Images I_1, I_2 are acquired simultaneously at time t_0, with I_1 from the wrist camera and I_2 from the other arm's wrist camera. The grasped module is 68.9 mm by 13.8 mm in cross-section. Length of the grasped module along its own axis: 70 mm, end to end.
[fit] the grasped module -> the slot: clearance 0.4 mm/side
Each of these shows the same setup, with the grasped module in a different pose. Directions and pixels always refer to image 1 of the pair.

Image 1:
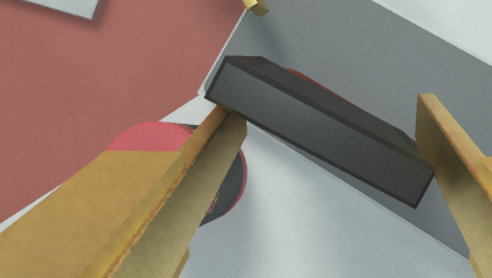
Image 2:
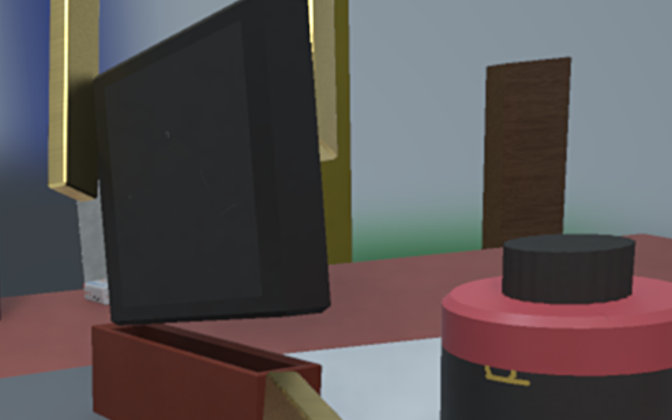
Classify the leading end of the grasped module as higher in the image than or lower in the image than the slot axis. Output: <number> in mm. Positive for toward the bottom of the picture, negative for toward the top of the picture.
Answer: -9
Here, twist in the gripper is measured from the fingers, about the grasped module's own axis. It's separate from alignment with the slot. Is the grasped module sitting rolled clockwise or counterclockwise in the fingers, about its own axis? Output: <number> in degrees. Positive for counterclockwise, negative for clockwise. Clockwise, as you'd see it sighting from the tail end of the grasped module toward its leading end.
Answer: -27
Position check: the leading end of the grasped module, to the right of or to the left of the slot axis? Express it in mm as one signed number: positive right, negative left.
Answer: -8

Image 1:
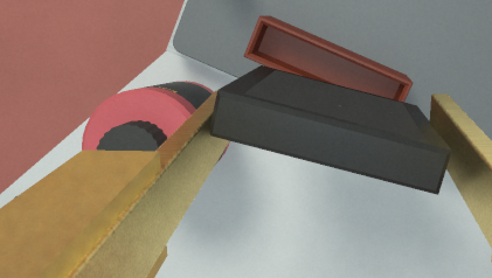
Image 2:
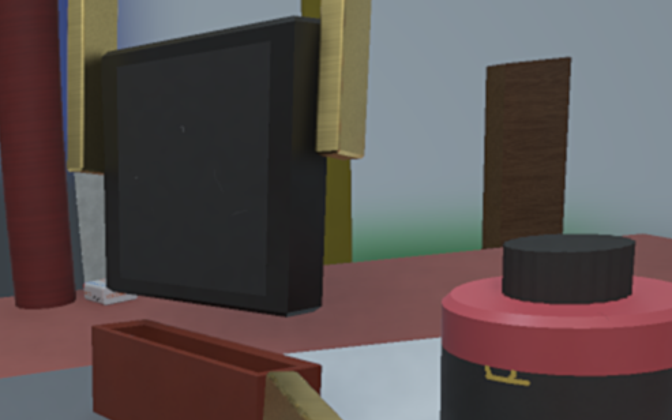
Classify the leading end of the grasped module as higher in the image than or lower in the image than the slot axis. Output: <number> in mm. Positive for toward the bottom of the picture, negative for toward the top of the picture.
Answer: 12
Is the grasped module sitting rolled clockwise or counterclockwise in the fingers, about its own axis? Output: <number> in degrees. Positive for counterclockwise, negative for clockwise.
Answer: -14
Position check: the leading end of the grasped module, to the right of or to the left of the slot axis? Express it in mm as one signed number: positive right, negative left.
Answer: 4

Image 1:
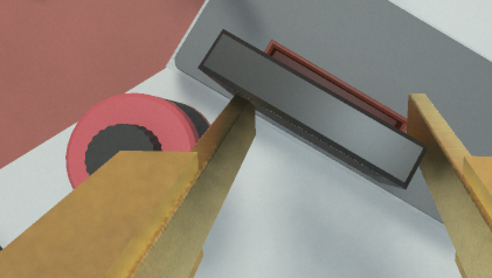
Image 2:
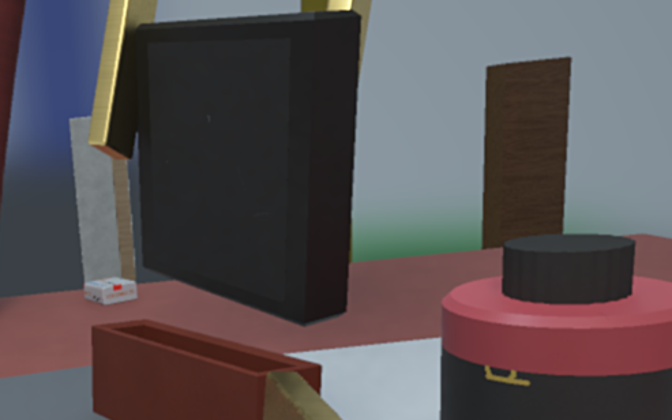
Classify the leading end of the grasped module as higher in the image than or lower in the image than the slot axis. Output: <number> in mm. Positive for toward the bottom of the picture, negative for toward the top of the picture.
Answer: 12
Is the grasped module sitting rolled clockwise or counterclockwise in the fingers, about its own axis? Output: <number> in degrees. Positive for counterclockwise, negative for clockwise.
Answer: -29
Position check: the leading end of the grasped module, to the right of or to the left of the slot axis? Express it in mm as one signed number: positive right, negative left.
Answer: -7

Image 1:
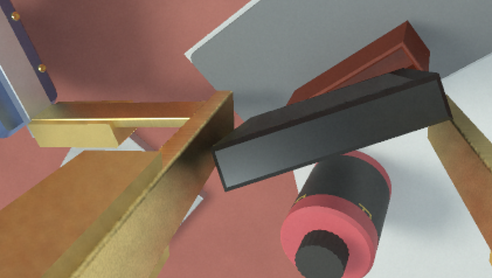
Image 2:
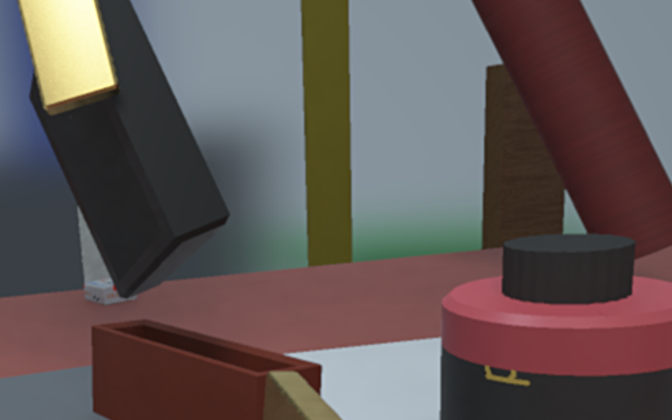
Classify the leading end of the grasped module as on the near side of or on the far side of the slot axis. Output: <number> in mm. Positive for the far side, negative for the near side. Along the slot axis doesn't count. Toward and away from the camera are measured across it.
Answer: -5
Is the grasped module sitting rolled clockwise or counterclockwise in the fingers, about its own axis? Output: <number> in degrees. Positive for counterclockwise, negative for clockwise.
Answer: 19
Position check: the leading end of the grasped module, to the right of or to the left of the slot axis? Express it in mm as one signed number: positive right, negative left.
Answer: -6
